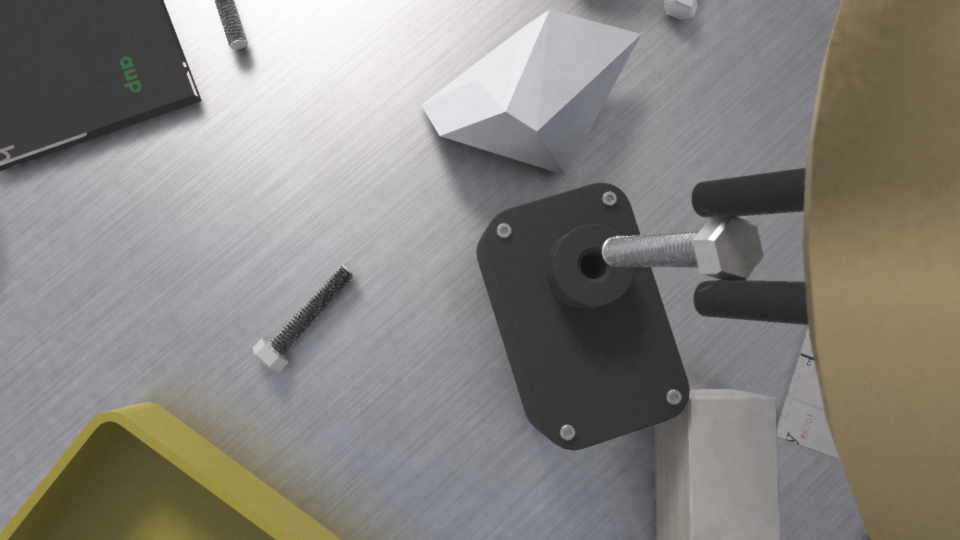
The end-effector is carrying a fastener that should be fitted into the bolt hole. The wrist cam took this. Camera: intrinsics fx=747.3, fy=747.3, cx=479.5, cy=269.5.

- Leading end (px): (614, 251)
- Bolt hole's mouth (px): (594, 265)
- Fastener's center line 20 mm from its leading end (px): (674, 250)
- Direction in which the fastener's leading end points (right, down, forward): [-0.35, -0.01, 0.94]
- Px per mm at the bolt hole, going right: 3.9
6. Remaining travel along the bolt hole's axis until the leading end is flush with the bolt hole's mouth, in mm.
Unclear when looking along the axis: about 31 to 51 mm. A side view would help.
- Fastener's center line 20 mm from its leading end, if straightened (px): (644, 238)
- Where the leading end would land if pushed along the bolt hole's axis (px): (572, 269)
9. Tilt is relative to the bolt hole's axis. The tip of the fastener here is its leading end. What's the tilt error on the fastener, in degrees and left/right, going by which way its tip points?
15.7° left
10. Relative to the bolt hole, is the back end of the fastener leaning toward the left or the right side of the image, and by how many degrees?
Toward the right side, 15.7 degrees
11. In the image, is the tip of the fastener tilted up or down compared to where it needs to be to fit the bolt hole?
up
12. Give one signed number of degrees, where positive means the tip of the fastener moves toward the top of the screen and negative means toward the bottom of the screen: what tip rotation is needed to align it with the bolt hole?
-5.2
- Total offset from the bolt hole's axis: 6 mm
